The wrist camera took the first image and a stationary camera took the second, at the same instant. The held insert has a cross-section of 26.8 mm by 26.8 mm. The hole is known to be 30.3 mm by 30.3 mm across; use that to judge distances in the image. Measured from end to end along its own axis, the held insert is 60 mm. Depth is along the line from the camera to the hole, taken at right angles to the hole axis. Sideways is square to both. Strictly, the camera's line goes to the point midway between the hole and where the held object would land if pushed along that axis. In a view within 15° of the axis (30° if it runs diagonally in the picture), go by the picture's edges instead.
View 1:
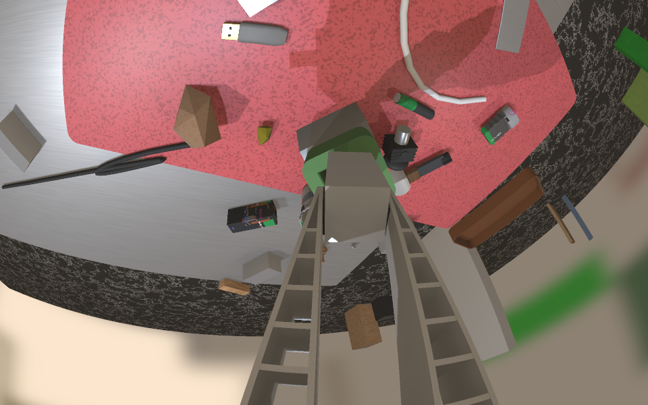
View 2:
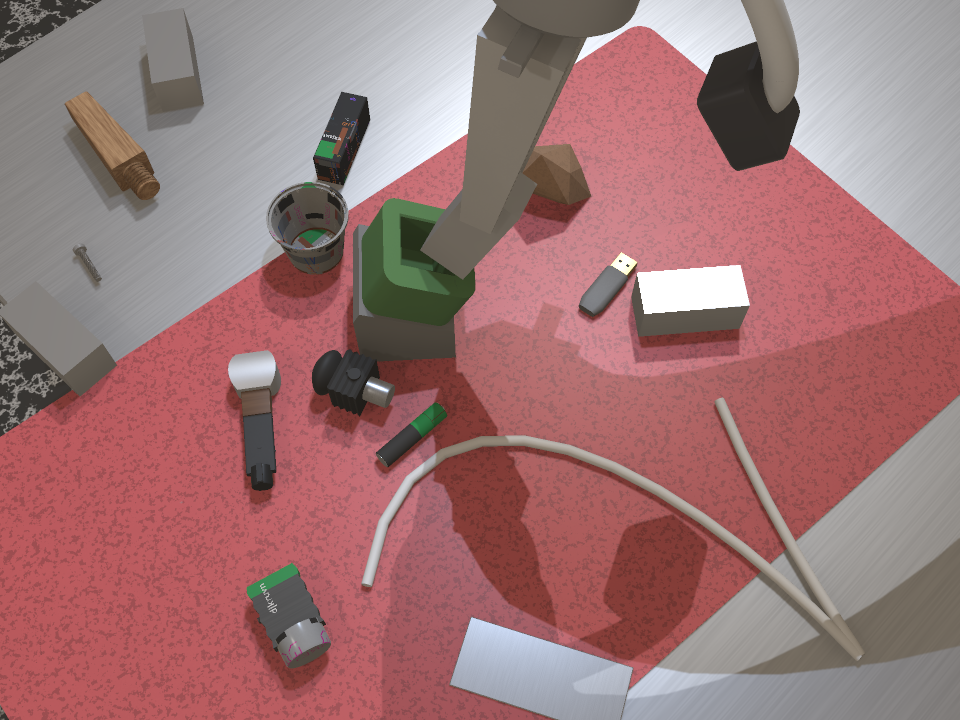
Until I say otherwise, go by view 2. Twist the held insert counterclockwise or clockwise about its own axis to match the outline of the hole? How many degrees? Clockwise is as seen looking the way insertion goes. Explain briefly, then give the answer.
Across its tip, its midline runs from [429, 233] to [472, 262]
Matched to the hole, that would run from [427, 242] to [473, 253]
So it's rolled about 27° clockwise
Answer: 27° counterclockwise

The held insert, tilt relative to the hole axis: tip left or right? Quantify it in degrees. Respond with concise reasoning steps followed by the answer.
Tip at [451, 247]
20 mm back along its center line: [468, 228]
If it were straight, that would be at [467, 227]
The difference has a component of 1.3 px right
At about 1.98 px/mm, that's 1.3 / 1.98 = 0.7 mm
Its tail end leans asin(0.7 / 20) = 2° that way, so its tip points left
Answer: 2° left
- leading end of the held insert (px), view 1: [349, 172]
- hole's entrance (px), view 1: [348, 182]
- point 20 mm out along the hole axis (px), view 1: [350, 195]
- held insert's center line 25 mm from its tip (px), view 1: [351, 186]
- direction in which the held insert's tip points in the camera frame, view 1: [0.04, -0.42, 0.91]
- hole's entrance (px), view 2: [428, 244]
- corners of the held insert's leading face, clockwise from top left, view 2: [439, 216], [481, 245], [462, 279], [420, 250]
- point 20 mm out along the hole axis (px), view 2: [443, 224]
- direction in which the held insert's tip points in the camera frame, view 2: [-0.46, 0.42, 0.78]
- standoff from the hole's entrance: 7.4 mm
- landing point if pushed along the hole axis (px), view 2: [445, 255]
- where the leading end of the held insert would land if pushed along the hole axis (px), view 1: [348, 168]

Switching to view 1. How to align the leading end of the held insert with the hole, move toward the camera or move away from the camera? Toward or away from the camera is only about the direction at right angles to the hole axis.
away

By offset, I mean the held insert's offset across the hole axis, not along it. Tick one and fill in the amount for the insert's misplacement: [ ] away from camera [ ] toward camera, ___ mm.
Toward camera, 10.3 mm
